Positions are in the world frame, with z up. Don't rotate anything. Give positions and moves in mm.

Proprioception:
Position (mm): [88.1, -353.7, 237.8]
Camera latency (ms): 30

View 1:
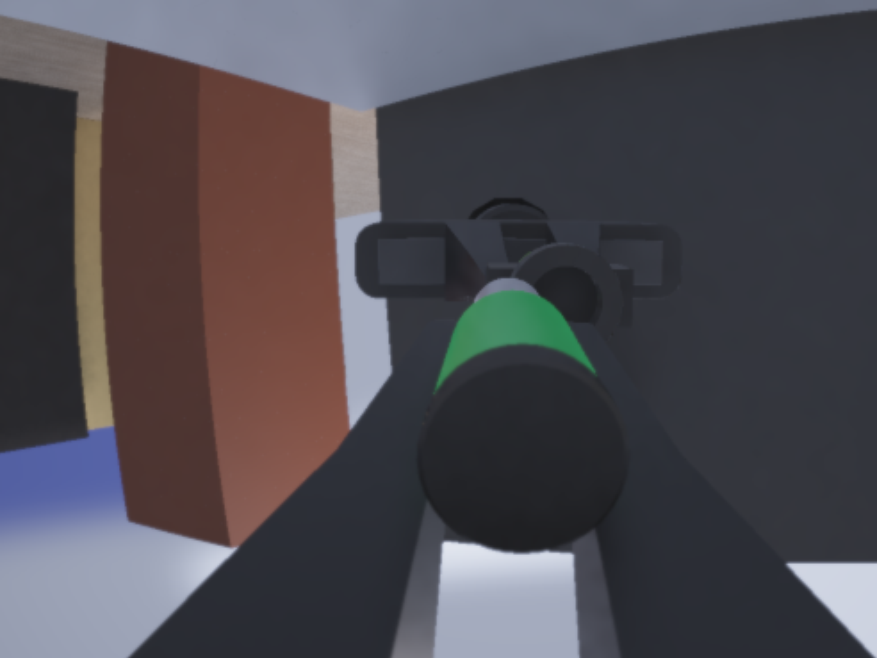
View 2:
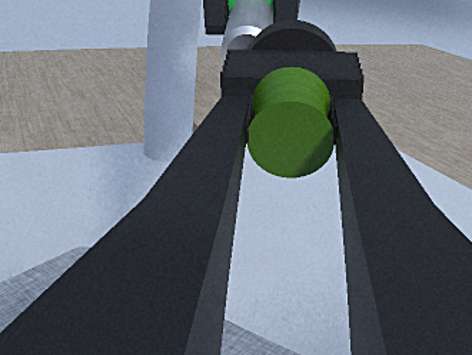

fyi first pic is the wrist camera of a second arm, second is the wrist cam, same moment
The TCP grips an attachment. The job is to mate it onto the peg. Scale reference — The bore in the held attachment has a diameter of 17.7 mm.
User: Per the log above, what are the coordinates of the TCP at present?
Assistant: [88.1, -353.7, 237.8]
